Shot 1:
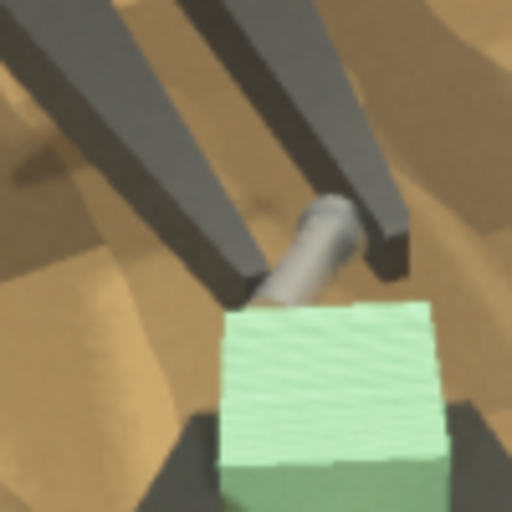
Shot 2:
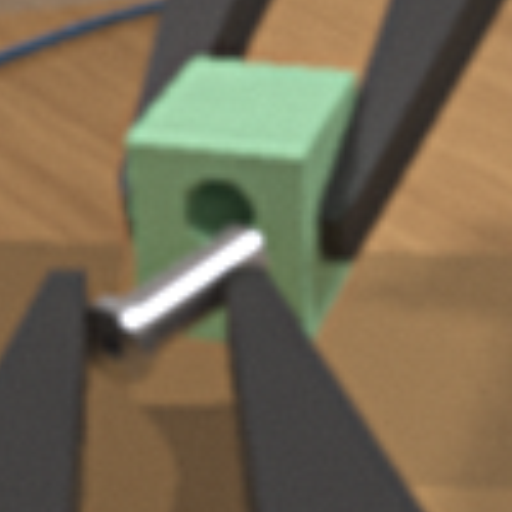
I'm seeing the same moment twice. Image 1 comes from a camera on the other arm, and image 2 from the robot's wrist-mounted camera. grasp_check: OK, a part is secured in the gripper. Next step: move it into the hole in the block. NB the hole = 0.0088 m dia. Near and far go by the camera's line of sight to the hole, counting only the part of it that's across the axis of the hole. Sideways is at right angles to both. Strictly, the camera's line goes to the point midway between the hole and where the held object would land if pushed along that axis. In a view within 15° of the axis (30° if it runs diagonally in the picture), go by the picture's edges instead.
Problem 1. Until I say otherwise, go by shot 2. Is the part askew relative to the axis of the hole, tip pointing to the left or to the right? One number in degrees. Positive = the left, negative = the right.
-17
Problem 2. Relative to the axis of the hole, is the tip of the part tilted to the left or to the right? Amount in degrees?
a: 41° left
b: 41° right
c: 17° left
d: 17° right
d
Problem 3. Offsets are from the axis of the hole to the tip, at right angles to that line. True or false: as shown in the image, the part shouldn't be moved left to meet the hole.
False
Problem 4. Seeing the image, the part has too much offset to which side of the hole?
The right
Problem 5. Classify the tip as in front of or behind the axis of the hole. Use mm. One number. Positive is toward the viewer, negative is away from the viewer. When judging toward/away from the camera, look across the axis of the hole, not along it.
3.1
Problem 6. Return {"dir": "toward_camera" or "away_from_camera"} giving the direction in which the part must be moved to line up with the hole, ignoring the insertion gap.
{"dir": "away_from_camera"}
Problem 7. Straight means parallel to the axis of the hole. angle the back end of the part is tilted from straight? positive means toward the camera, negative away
-13°
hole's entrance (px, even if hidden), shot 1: (326, 369)
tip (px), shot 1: (271, 323)
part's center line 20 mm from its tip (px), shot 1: (330, 237)
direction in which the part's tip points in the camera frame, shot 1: [-0.35, 0.51, -0.79]
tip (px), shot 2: (244, 255)
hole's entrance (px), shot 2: (218, 212)
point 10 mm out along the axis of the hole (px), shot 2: (191, 252)
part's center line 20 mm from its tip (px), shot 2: (124, 336)
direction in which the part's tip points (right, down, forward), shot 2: [0.66, -0.37, 0.66]
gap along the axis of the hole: 9.2 mm
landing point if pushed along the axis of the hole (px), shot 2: (267, 218)
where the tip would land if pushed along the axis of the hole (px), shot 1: (271, 371)
